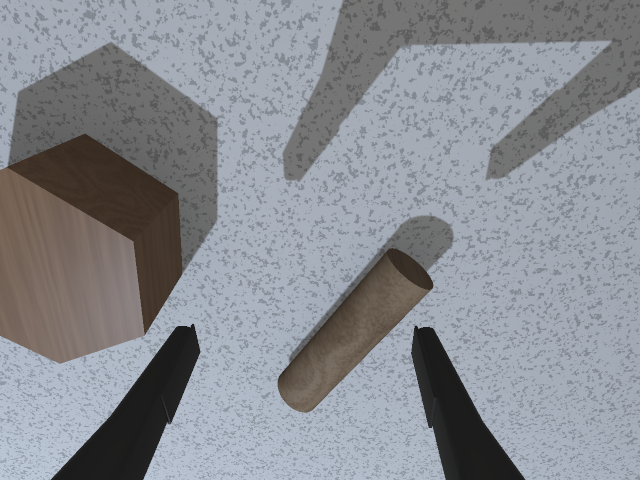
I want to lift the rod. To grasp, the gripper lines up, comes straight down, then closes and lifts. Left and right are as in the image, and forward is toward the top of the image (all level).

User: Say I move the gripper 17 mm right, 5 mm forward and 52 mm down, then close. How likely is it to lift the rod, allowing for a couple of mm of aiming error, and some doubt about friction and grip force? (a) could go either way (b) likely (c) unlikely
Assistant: c

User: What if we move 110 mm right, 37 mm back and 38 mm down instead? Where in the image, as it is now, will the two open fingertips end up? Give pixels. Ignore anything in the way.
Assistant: (478, 347) and (638, 348)

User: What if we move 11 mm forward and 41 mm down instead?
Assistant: (224, 247) and (397, 247)

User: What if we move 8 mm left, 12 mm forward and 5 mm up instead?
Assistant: (161, 319) and (393, 320)

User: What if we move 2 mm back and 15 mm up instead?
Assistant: (183, 378) and (420, 381)
